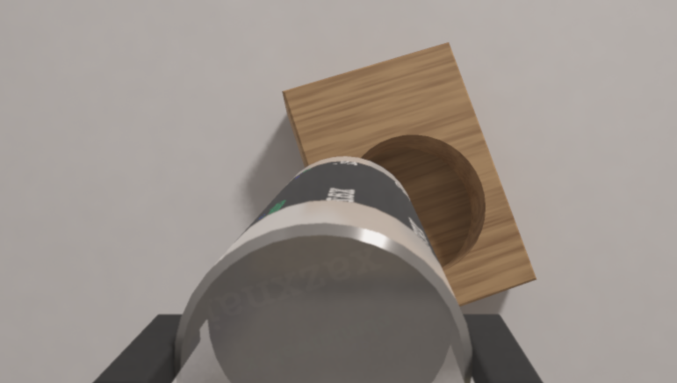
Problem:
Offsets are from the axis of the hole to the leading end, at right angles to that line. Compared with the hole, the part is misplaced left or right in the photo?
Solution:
Left
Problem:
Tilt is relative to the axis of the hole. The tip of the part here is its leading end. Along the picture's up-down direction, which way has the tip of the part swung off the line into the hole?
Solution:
Upward
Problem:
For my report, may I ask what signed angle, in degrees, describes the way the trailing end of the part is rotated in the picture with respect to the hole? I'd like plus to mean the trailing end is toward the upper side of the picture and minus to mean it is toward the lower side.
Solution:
-19.5°
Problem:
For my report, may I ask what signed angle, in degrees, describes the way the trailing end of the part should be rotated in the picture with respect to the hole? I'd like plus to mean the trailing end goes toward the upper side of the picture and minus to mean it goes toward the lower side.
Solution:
+19.5°
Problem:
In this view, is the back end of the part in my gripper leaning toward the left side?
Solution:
Yes
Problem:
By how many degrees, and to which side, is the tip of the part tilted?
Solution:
3.6° to the right
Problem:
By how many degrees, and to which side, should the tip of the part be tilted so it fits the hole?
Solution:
3.6° to the left
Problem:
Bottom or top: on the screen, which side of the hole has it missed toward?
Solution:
bottom
